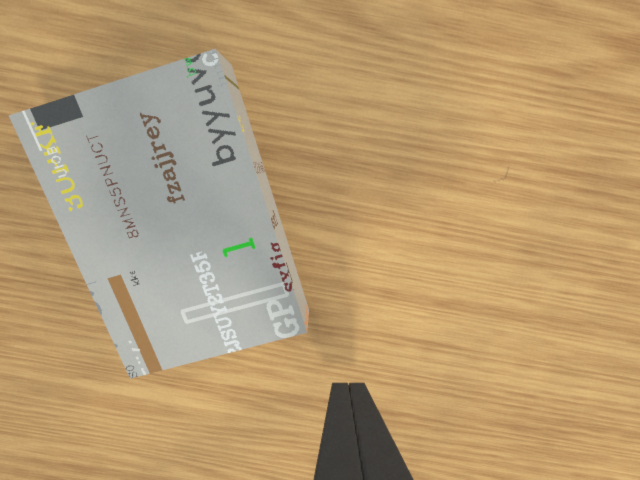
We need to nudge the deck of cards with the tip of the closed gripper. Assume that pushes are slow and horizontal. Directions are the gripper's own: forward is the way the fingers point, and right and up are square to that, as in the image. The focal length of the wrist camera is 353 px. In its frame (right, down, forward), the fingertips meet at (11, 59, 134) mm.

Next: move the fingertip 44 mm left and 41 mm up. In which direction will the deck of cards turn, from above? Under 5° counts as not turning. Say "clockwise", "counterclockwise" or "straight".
straight

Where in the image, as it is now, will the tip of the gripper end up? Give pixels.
(225, 292)
